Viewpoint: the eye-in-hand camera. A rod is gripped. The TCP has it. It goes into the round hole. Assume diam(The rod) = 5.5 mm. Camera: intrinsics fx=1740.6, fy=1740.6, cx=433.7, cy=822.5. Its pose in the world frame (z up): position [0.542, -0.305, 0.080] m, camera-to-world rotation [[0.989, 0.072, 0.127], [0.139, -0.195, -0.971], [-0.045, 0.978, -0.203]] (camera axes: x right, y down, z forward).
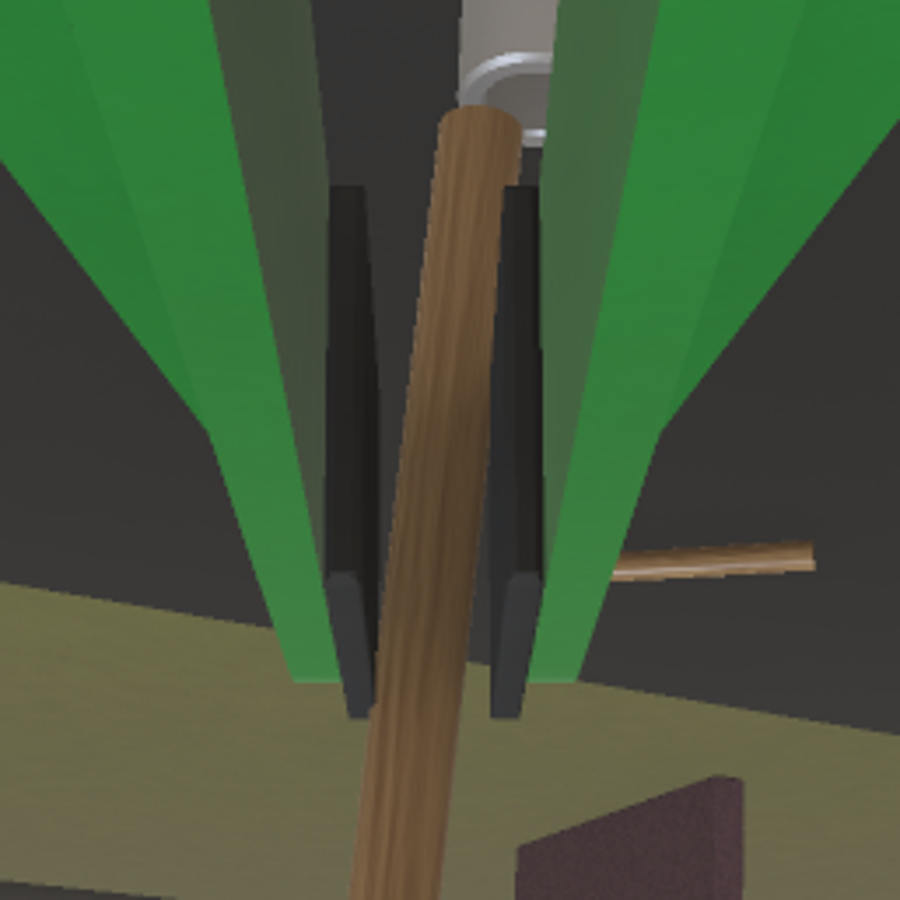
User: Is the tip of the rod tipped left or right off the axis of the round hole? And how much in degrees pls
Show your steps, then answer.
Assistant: Tip at (481,130)
50 mm back along its center line: (395,887)
If it were straight, that would be at (447,891)
The difference has a component of 52.1 px left
At about 16.94 px/mm, that's 52.1 / 16.94 = 3.1 mm
Its rear end leans asin(3.1 / 50) = 4° that way, so its tip points right
So: Right, 4°
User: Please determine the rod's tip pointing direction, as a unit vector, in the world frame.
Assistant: [0.06, 0.01, -1.00]
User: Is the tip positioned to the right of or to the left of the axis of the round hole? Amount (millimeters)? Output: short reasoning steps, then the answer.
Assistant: Tip at (481,130), round hole at (533,105)
Gap along the axis ≈ 1.9 mm
Pushed straight in, it lands at (482,105)
Its miss has a component of 50.9 px left
Scale that way ≈ 15.39 px/mm
Offset = 50.9 / 15.39 = 3.3 mm
So: Left, 3.3 mm
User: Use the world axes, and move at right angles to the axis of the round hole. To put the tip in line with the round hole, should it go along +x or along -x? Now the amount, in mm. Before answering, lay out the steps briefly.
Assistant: Move right ≈ 3.3 mm, along [0.99, 0.16, 0.00]
Move to the far side ≈ -0.1 mm, along [0.16, -0.99, 0.00]
x: 3.3 × 0.99 + -0.1 × 0.16 = 3.3 mm
So: +x, 3.3 mm
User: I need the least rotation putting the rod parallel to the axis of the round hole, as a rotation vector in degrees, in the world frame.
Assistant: [0, 4, 0]
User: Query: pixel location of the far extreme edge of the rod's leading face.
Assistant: (481,155)
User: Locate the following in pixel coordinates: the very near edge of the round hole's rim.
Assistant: (535,75)
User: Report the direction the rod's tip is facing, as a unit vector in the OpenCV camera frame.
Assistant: [0.11, -0.97, 0.20]
